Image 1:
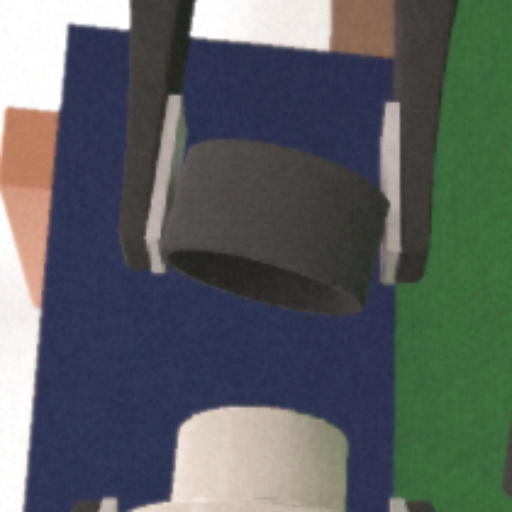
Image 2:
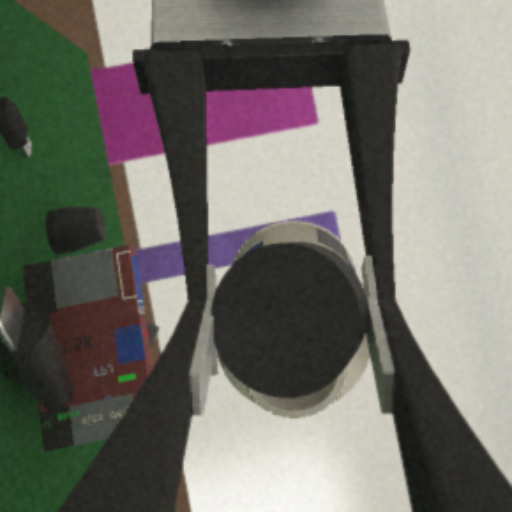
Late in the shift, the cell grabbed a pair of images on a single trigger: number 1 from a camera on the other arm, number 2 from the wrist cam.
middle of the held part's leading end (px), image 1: (260, 283)
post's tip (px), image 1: (263, 436)
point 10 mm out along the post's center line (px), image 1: (266, 384)
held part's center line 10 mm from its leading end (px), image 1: (276, 224)
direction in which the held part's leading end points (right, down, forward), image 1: [-0.26, 0.96, -0.14]
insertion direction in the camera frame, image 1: [-0.07, 0.90, -0.43]
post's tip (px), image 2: (294, 370)
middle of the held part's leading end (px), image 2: (298, 311)
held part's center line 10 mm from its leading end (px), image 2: (290, 316)
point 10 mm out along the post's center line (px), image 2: (295, 388)
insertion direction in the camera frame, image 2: [-0.02, -0.21, 0.98]
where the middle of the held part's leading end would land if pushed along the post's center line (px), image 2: (298, 286)
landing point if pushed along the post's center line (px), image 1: (253, 381)

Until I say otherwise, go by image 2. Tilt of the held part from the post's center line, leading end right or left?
right

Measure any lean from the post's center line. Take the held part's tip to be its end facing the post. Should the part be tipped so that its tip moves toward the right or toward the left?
Its tip should move toward the left.

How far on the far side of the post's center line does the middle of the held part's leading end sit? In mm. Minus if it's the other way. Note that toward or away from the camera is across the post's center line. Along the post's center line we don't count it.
-24.4

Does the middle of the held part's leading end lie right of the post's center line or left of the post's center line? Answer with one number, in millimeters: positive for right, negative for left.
1.4

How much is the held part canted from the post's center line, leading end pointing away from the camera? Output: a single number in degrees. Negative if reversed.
16
